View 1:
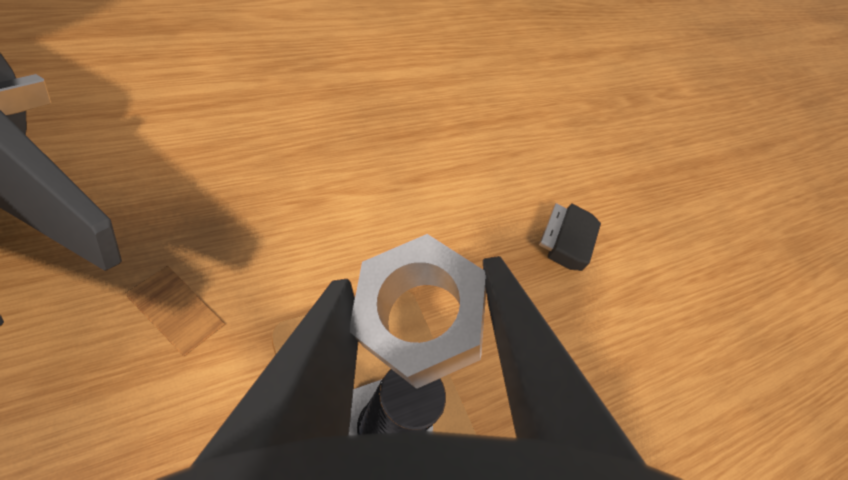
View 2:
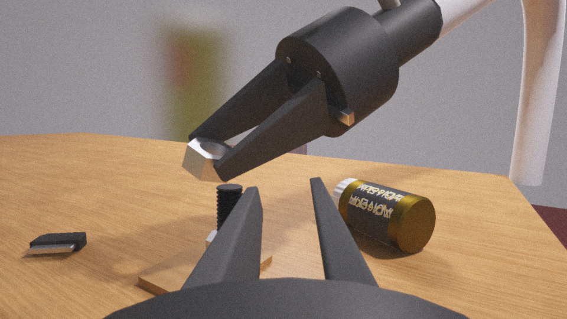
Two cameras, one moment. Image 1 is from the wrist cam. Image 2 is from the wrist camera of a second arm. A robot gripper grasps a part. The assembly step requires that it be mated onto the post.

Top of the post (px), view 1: [414, 393]
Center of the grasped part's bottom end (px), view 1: [425, 320]
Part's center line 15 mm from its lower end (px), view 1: [418, 303]
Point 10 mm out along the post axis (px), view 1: [422, 382]
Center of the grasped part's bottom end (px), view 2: [208, 170]
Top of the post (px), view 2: [229, 186]
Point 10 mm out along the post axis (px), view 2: [229, 173]
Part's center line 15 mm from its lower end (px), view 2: [214, 151]
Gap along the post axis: 14 mm
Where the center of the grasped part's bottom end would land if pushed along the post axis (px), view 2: [208, 189]
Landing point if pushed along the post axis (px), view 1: [413, 339]
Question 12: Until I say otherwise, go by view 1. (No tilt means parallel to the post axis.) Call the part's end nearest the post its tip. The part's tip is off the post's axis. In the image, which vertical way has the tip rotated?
Up
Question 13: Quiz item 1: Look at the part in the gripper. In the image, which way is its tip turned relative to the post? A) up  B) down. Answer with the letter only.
A
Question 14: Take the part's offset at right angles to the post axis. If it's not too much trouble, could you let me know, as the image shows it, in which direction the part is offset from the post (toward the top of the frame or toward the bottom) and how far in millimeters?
Toward the top of the frame, 16 mm
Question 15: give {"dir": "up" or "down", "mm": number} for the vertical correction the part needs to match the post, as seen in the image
{"dir": "down", "mm": 16}
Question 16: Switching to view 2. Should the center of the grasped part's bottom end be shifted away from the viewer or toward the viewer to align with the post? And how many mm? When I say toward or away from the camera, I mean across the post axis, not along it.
Away, 7 mm
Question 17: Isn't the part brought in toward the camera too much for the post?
Yes
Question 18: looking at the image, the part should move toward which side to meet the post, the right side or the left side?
the right side
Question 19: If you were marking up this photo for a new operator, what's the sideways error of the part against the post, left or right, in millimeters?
Left, 15 mm
